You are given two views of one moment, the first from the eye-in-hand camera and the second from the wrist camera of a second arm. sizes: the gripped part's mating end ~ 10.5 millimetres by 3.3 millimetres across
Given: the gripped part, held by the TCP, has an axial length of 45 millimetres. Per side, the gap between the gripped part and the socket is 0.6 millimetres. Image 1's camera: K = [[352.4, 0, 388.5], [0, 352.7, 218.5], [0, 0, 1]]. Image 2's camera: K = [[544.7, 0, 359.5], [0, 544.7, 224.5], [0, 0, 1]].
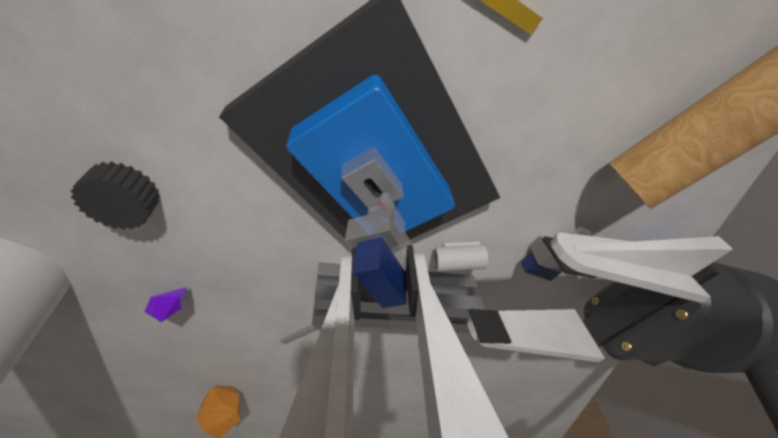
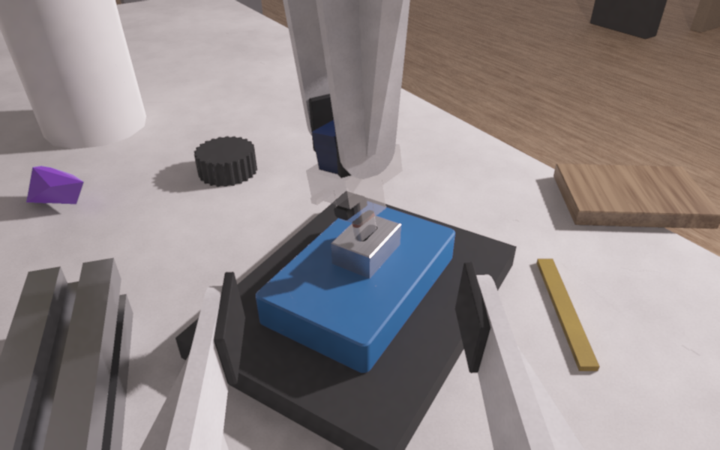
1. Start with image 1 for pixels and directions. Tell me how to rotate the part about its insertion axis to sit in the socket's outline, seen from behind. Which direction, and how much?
Counterclockwise, 8 degrees
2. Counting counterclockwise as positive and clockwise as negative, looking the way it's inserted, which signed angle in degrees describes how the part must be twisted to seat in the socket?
8°
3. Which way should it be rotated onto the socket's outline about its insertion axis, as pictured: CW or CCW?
CCW
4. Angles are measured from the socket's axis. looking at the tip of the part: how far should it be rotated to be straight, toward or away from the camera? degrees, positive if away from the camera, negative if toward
+5°
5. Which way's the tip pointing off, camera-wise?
Toward the camera.
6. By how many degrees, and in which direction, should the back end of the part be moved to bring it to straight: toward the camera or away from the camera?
5°, toward the camera
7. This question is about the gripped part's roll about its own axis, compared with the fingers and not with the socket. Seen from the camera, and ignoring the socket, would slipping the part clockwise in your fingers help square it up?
Yes
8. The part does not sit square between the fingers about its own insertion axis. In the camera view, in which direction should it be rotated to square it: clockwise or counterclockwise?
Clockwise
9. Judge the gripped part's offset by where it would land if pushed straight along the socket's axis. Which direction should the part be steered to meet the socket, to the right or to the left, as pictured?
It should be steered to the left.
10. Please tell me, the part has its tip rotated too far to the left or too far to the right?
Too far to the right.
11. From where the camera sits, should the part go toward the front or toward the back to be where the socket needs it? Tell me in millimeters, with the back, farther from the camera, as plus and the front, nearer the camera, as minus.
-4.0 mm
